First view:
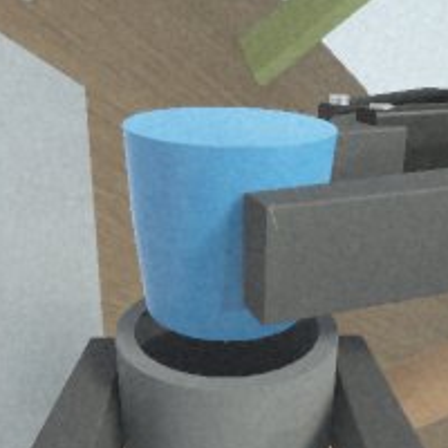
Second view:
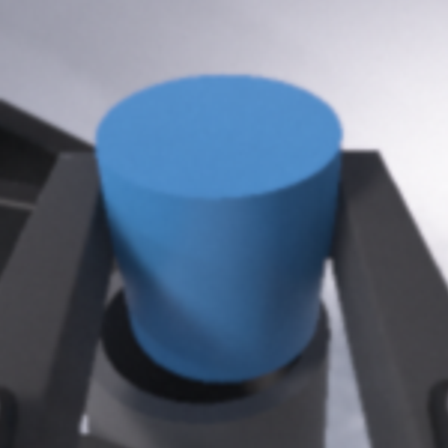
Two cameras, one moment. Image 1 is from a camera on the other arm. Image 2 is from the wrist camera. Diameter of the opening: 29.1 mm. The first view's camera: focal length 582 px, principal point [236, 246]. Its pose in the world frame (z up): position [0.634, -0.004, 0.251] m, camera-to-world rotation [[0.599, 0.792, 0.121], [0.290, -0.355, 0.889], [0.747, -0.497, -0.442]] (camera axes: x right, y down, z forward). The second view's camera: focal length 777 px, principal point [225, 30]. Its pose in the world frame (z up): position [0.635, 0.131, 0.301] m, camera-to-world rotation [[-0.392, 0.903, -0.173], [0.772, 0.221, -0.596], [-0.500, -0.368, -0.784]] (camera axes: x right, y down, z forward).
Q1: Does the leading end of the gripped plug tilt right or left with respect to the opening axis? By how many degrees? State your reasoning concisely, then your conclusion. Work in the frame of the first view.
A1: Leading end at [225, 299]
20 mm back along its center line: [228, 179]
If it were straight, that would be at [225, 179]
The difference has a component of 3.9 px right
At about 6.74 px/mm, that's 3.9 / 6.74 = 0.6 mm
Its back end leans asin(0.6 / 20) = 2° that way, so its leading end points left
Answer: 2 degrees left
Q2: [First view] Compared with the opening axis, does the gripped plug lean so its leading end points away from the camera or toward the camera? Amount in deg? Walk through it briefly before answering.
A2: If it were straight, the gripped plug would be seen about 63° from end-on
It's seen about 63° from end-on
Its back end leans 63 - 63 = 0°
Answer: 0 degrees
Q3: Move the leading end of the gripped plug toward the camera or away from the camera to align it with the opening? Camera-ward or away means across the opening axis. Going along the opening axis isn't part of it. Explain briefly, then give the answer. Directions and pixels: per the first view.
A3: The first view: leading end at [225, 299], opening at [226, 324]
The second view: leading end at [224, 307], opening at [205, 320]
Let g be the gap along the axis, d the offset away from the first view's camera, and s the offset to the right in the first view
s ≈ -0.2 mm
In the first view it looks 4.0 mm out along the axis: 0.87 g + 0.49 d = 4.0
In the second view it looks 2.7 mm across the axis (right is positive): 0.92 d - 0.4 s = 2.7
Solving: g = 3.0 mm, d = 2.8 mm
Answer: Toward
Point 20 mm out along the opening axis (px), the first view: [226, 204]
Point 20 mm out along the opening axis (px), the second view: [202, 197]
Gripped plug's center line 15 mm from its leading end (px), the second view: [221, 216]
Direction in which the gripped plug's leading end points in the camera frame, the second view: [0.02, 0.93, 0.38]
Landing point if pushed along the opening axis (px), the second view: [224, 325]
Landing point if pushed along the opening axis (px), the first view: [225, 315]
